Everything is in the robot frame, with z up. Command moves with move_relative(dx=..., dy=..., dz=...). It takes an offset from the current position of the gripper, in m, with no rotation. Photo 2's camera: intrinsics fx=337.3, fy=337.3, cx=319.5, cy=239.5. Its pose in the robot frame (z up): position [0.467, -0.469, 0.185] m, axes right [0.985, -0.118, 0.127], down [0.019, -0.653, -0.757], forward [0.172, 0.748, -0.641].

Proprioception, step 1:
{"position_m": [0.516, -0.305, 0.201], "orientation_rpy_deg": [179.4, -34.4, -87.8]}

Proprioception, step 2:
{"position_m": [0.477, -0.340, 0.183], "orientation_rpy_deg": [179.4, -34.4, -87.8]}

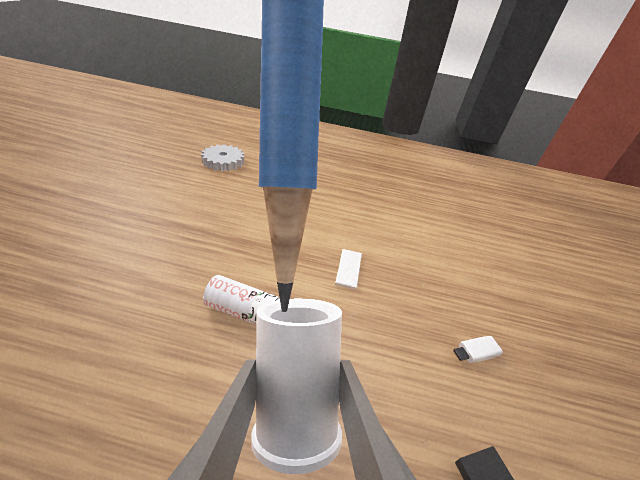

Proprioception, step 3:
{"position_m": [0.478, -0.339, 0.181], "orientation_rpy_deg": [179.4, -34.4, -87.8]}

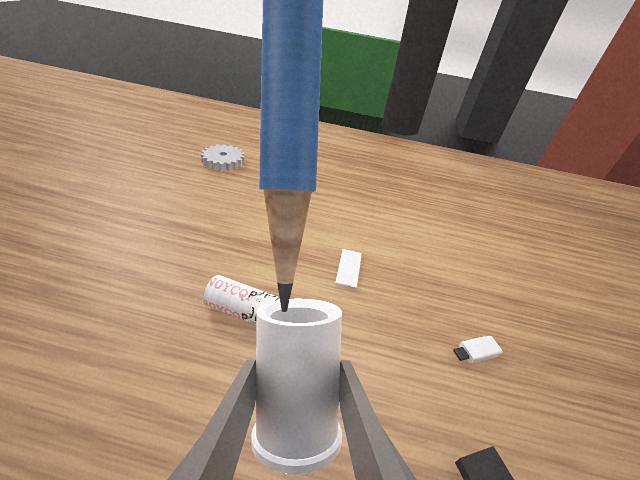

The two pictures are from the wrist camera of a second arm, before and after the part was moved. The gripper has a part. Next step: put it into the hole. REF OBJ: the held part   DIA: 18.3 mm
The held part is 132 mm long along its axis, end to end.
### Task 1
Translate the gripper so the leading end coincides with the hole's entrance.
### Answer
move_relative(dx=0.005, dy=0.000, dz=0.000)
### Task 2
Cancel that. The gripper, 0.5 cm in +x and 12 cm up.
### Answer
move_relative(dx=0.005, dy=0.000, dz=0.120)
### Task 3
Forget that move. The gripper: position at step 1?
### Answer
[0.516, -0.305, 0.201]
